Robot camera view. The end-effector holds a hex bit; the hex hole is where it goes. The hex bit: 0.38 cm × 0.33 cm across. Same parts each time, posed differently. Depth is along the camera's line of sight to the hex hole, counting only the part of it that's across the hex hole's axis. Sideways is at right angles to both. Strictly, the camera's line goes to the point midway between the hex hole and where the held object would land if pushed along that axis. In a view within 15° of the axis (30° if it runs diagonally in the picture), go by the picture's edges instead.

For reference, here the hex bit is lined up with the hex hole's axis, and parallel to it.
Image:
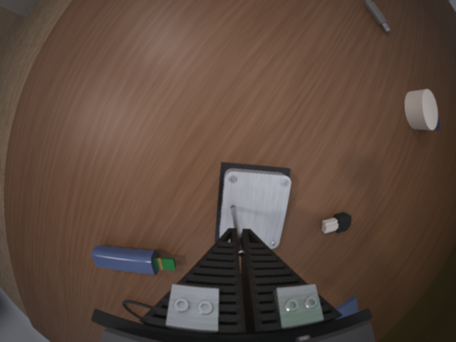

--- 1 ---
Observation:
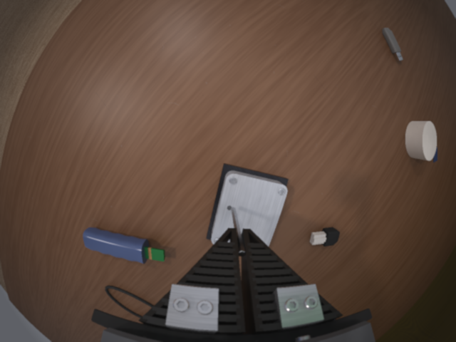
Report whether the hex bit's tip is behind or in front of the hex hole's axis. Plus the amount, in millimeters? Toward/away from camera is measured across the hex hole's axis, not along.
In front, 1.9 mm
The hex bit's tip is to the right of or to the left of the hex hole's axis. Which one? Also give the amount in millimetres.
Right, 2.8 mm
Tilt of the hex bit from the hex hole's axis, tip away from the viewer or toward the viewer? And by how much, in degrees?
0 degrees
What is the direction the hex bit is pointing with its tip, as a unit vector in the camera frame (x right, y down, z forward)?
[-0.04, -0.17, 0.98]

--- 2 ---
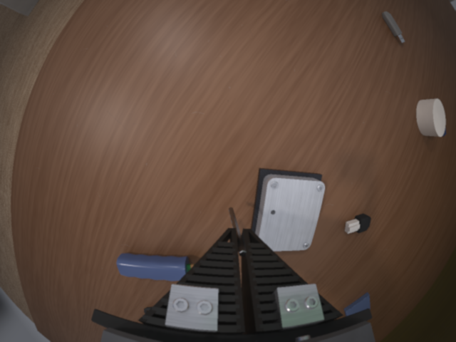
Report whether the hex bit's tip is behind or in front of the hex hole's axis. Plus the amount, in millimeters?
In front, 18.3 mm
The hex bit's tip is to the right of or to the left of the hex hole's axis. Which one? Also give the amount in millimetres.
Left, 29.3 mm
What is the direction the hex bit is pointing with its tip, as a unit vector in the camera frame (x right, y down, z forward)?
[-0.08, -0.17, 0.98]

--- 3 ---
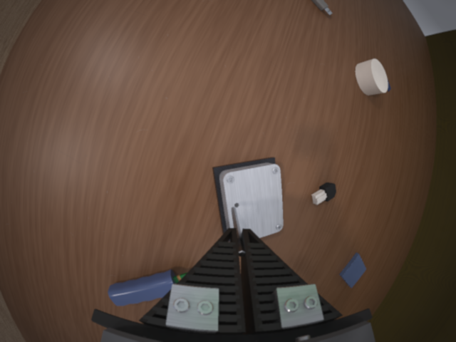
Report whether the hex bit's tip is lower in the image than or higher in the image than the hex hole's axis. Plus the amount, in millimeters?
Higher, 1.4 mm
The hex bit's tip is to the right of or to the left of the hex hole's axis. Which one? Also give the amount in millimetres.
Left, 6.7 mm
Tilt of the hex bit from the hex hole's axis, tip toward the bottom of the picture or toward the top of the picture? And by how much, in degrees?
Up, 2 degrees
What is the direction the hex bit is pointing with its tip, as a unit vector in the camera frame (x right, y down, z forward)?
[-0.04, -0.18, 0.98]
